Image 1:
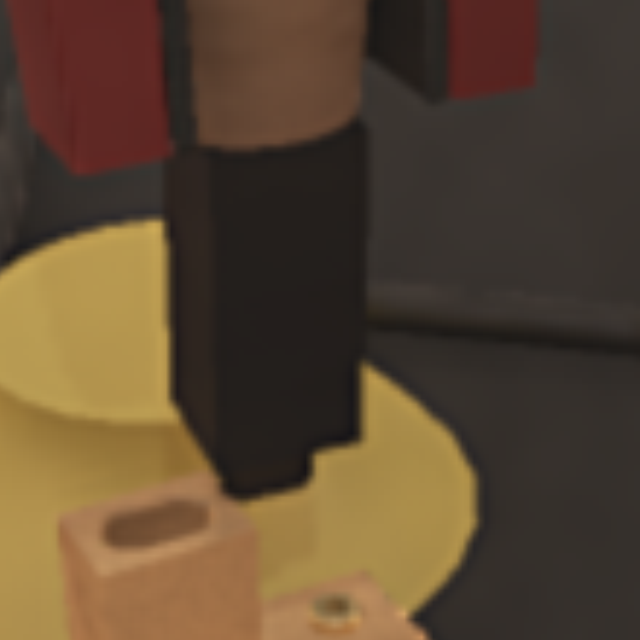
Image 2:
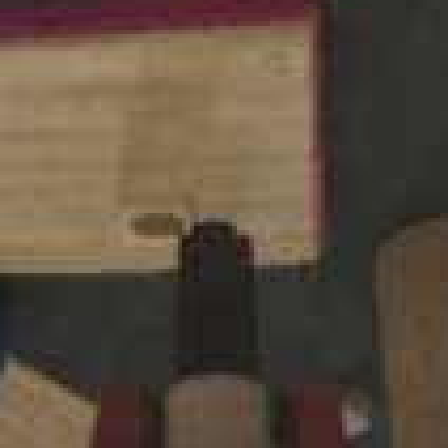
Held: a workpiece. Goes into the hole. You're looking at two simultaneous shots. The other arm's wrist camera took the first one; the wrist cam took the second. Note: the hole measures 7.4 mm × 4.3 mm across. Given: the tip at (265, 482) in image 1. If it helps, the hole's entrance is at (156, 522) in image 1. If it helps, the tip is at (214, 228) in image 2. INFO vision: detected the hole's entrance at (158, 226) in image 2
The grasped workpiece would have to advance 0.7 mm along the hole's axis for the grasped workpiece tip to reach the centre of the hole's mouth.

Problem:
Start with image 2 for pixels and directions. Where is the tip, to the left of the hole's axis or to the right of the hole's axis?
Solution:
right
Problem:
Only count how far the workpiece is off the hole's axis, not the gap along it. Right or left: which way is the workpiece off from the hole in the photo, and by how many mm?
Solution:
Right, 7.8 mm
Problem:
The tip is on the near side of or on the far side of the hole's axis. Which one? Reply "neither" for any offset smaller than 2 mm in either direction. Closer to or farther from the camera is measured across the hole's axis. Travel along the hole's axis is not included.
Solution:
neither
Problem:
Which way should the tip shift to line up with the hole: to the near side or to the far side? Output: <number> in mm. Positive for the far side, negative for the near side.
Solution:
0.6
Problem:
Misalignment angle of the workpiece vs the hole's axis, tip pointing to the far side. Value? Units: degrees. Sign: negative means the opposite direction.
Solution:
-3
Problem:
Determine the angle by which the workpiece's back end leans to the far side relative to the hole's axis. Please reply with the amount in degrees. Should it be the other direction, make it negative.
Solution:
3
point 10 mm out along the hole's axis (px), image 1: (146, 392)
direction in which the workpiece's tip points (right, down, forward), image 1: [-0.04, 0.71, 0.70]
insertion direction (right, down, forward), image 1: [-0.02, 0.74, 0.68]
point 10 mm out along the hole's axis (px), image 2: (155, 278)
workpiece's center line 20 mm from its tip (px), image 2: (216, 344)
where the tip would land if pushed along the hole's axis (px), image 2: (214, 224)
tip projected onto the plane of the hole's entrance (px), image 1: (266, 491)
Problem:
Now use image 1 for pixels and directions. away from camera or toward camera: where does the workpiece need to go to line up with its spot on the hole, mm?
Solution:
toward camera, 2.7 mm
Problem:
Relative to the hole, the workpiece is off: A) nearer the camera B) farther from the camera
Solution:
B
